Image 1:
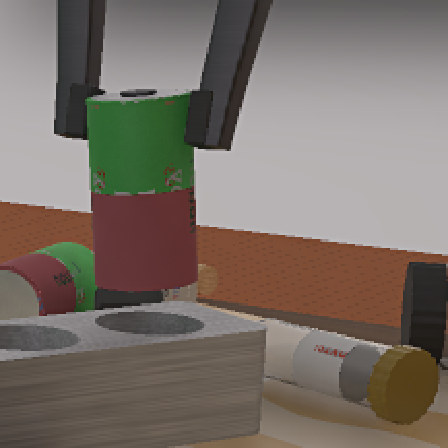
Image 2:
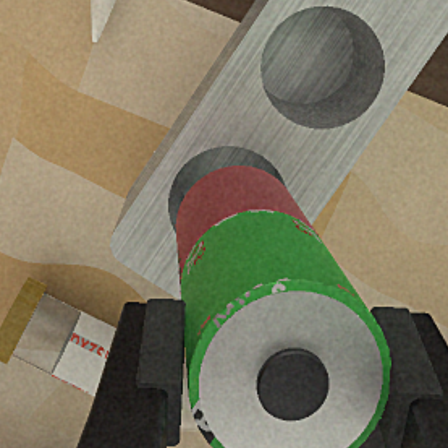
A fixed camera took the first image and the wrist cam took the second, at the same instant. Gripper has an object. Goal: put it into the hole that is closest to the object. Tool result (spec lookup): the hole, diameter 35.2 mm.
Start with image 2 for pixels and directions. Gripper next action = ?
Swing the object's back end 5 deg to the left, pivoting on its tip. Move the object 1.8 mm to the left. Then slide it straight in.
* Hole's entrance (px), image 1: [149, 323]
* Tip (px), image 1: [146, 282]
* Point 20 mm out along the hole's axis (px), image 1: [152, 263]
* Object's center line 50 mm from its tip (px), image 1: [139, 129]
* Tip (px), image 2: [237, 225]
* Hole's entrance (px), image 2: [228, 205]
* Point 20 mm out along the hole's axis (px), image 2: [231, 236]
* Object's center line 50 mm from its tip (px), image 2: [277, 339]
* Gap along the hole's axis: 13.5 mm
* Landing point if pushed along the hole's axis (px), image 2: [234, 205]
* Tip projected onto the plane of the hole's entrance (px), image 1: [144, 322]
